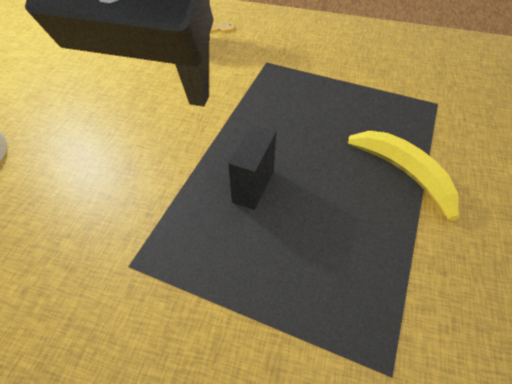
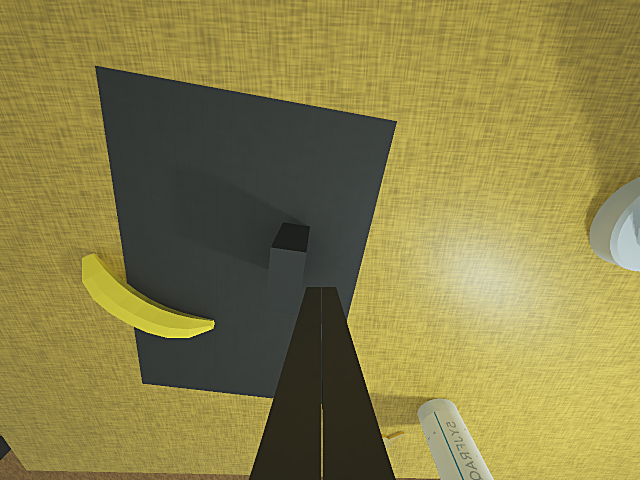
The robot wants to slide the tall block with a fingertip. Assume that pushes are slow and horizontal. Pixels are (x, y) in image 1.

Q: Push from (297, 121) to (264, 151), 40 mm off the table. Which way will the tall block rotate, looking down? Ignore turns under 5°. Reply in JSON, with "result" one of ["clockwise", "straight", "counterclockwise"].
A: {"result": "straight"}
